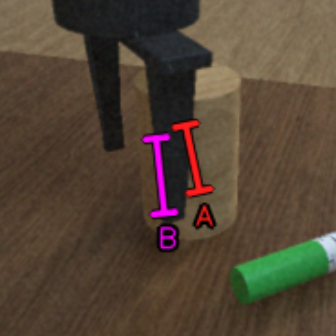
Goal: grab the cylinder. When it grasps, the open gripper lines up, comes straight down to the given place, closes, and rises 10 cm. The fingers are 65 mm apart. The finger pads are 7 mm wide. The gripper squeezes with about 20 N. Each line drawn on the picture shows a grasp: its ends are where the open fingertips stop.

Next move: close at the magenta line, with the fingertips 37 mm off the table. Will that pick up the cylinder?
No
